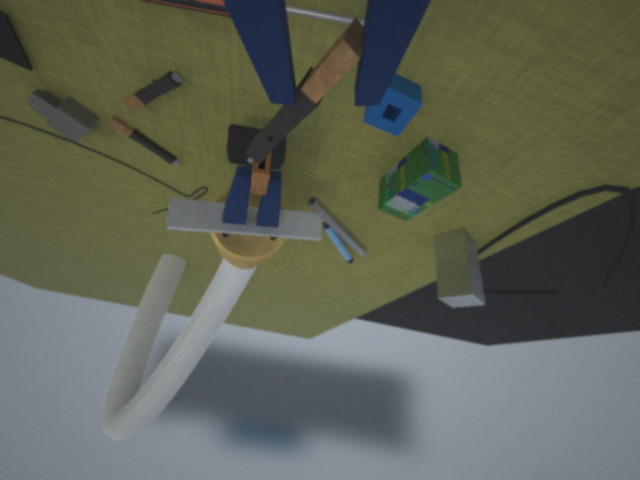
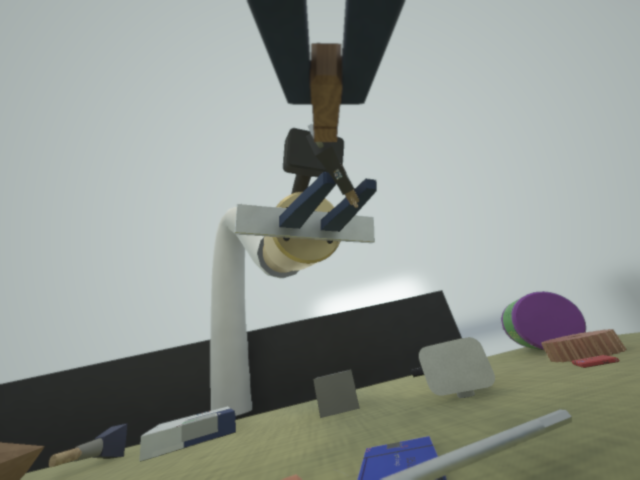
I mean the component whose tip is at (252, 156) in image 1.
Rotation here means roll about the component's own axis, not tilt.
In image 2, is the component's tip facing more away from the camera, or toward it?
Toward
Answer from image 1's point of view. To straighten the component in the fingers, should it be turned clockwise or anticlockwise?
Anticlockwise
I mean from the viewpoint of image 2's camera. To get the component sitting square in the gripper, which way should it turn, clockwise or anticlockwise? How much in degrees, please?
Clockwise, 23.9°
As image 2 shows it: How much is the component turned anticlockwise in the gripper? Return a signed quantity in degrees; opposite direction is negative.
23.9
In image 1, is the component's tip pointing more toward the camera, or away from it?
Away
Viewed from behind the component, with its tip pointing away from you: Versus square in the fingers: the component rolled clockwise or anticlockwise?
Clockwise
